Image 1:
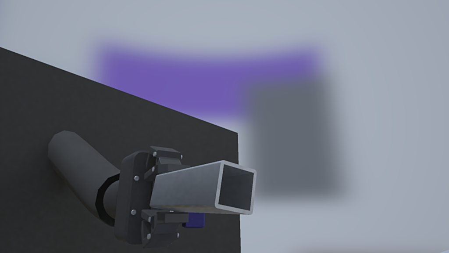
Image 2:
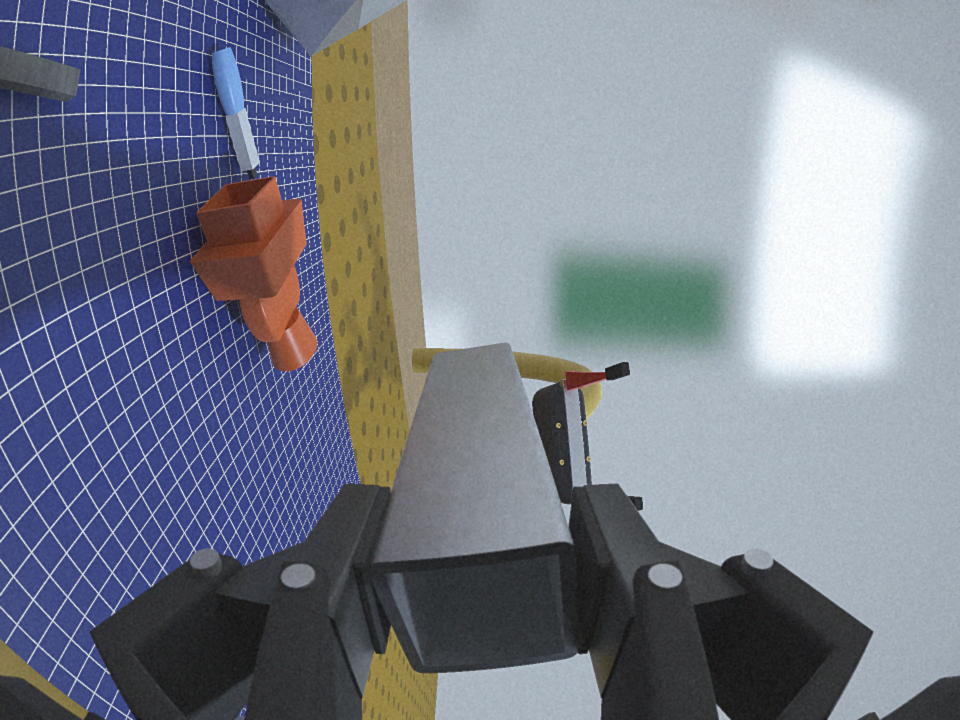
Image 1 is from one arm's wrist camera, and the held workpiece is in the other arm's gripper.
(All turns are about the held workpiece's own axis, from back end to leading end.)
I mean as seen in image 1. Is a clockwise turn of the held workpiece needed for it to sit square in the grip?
No

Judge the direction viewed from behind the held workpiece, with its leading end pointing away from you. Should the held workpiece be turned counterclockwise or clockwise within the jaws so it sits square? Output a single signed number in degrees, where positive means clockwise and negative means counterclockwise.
9
